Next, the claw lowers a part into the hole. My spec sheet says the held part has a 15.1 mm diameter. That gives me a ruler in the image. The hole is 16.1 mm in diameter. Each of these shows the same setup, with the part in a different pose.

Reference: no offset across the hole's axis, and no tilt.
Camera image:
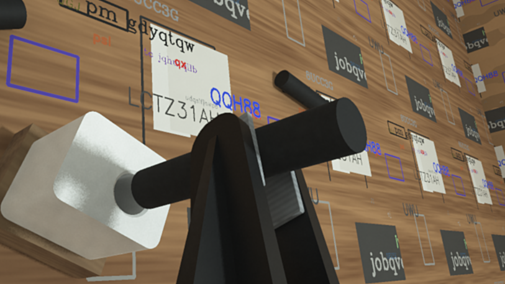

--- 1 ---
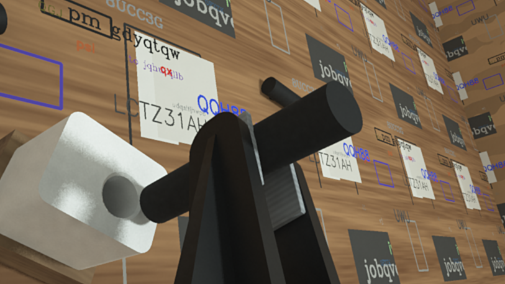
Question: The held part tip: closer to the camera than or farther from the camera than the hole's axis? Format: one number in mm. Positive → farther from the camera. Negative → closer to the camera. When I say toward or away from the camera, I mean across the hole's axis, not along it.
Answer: +8
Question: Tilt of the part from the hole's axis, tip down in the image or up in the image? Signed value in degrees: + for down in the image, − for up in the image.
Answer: +5

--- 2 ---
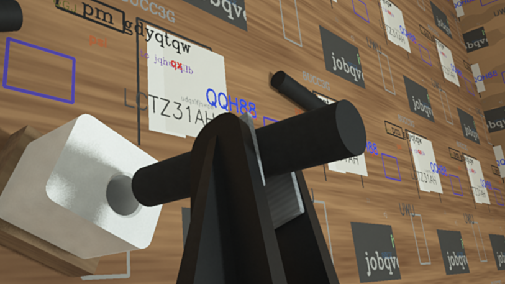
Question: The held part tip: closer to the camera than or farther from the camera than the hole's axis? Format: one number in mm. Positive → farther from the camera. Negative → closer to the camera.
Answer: 0
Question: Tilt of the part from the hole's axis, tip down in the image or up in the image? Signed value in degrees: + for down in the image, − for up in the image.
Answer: -1
